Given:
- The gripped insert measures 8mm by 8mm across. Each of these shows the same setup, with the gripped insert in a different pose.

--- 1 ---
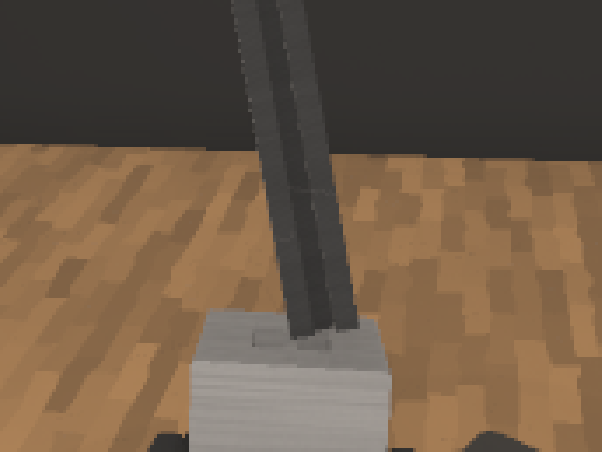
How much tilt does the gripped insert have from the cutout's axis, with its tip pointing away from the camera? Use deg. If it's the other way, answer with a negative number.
-5.5
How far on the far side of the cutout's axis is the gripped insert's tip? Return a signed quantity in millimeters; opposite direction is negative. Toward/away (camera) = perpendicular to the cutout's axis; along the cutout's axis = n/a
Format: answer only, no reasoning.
0
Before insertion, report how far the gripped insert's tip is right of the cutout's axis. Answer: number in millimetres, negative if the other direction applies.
4
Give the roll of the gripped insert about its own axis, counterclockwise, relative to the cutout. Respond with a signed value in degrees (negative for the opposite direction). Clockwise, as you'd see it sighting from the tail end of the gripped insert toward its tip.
3.2
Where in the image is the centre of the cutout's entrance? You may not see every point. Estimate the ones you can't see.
[291, 337]
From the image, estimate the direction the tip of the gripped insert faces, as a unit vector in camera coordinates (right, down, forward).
[0.17, 0.98, 0.02]

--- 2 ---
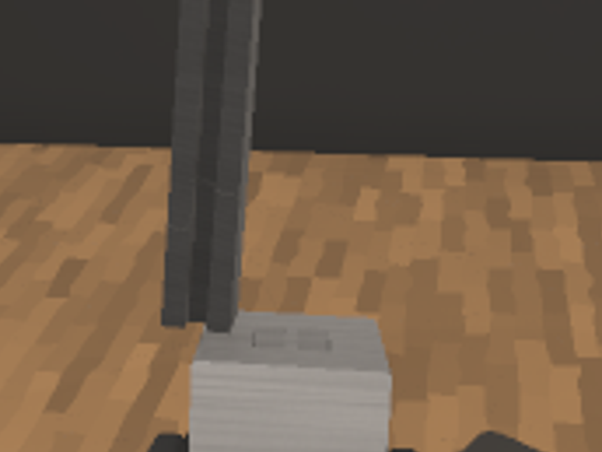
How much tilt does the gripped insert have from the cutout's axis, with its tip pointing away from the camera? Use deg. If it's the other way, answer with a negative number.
2.1
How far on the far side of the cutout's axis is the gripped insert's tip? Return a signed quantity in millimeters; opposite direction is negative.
-2
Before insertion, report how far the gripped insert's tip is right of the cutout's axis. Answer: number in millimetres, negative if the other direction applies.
-11
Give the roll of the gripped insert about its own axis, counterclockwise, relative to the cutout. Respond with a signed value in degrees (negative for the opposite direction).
-3.3
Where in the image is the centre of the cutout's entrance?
[291, 337]
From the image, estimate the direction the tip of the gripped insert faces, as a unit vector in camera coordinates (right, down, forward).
[-0.07, 0.98, 0.17]

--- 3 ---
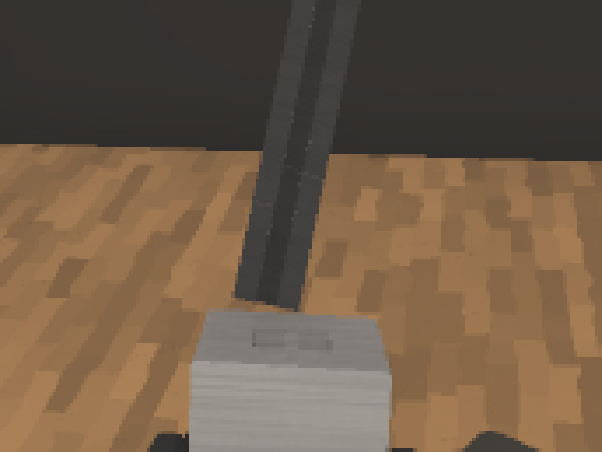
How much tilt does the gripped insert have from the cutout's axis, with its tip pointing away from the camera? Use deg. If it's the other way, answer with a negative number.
-14.0
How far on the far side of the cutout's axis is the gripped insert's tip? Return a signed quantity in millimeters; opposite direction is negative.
3
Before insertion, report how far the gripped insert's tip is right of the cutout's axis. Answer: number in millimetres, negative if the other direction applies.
-3
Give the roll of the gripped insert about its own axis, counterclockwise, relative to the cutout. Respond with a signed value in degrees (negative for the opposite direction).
-0.4
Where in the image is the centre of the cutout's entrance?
[291, 337]
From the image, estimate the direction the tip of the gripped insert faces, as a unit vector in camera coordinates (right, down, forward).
[-0.20, 0.97, -0.09]

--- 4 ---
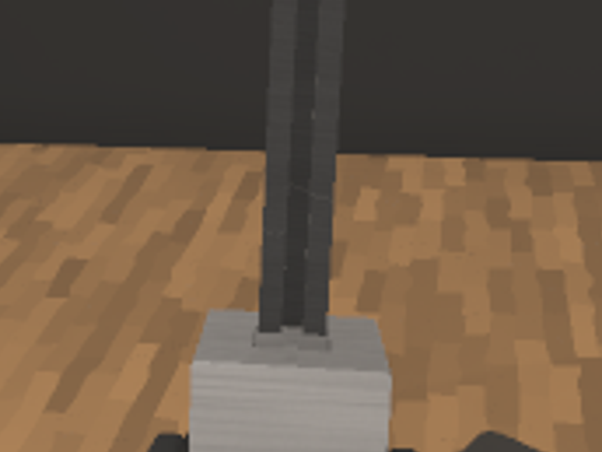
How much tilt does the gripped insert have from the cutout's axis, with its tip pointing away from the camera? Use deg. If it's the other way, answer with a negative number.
0.0
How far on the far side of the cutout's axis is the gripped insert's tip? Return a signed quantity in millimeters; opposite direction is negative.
0
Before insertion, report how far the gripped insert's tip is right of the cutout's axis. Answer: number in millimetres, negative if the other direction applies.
0
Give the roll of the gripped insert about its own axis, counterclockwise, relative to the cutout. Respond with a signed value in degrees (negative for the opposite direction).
0.0
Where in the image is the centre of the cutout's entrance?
[291, 337]
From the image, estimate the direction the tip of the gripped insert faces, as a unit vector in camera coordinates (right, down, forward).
[-0.04, 0.99, 0.14]

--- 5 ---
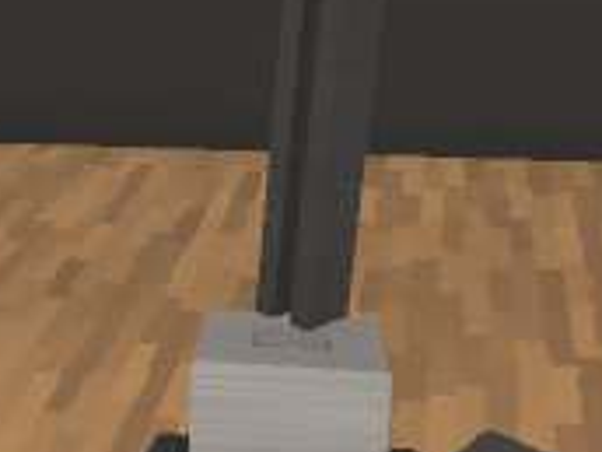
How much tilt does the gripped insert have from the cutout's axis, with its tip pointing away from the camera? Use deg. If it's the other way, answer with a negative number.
4.3
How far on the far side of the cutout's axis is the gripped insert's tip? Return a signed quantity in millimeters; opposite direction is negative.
1
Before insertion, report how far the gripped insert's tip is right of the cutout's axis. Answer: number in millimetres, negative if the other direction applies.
1
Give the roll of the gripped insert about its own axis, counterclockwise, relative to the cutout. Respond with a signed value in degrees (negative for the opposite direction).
-36.9
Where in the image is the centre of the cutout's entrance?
[291, 337]
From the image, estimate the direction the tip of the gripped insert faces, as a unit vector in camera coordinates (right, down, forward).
[-0.08, 0.97, 0.22]

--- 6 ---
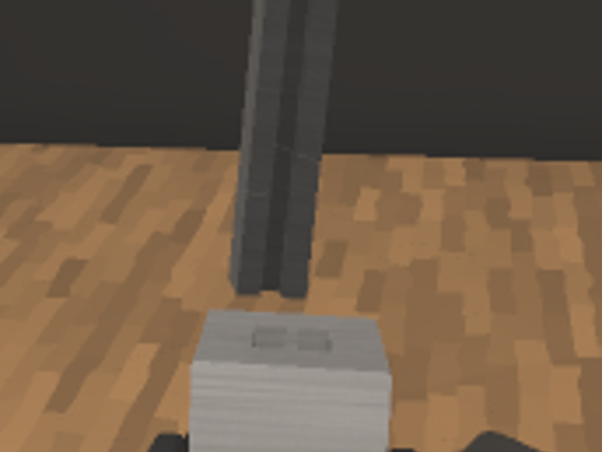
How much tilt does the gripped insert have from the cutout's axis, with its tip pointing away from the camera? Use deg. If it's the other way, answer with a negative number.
0.0
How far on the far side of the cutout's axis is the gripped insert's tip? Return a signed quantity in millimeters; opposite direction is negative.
-3
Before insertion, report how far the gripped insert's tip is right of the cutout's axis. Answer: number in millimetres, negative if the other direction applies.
-3
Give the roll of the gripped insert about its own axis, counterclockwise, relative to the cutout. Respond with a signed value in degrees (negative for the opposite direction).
10.8
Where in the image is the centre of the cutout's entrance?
[291, 337]
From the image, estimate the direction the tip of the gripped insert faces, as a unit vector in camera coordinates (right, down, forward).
[-0.09, 0.99, 0.14]

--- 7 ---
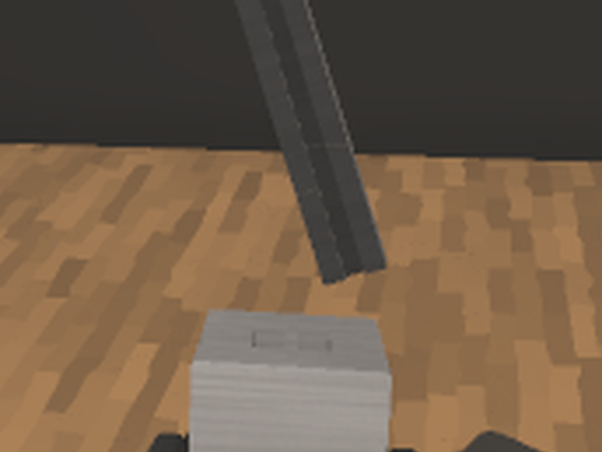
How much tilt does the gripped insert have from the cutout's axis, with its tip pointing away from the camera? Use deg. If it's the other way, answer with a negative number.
-5.6
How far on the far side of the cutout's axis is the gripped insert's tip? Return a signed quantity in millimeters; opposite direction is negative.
7
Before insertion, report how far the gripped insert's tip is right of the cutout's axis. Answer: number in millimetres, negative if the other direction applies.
7
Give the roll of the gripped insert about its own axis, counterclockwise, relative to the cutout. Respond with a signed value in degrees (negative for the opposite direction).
-4.3
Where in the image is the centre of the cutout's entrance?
[291, 337]
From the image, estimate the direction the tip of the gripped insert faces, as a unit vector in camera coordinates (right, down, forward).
[0.30, 0.95, 0.00]

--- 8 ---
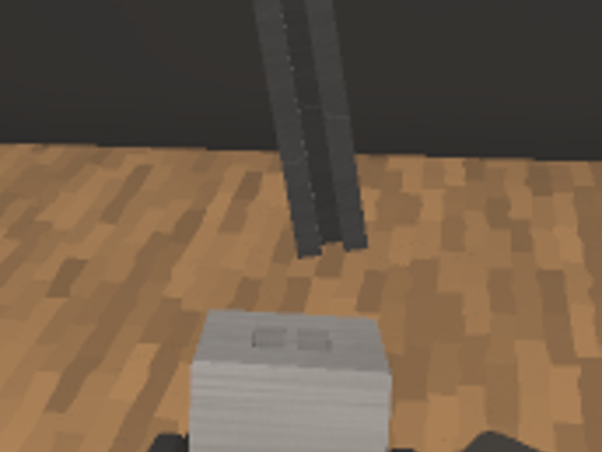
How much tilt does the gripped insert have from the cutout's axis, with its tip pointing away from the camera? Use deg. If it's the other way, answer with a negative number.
14.5
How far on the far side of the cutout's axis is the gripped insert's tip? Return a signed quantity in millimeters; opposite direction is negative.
-2
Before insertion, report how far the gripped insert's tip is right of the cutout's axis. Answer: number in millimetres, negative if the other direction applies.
4
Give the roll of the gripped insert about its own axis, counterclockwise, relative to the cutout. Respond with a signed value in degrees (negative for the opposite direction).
0.7
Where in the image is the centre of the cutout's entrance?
[291, 337]
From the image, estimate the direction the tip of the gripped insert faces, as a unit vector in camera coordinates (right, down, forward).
[0.18, 0.92, 0.35]
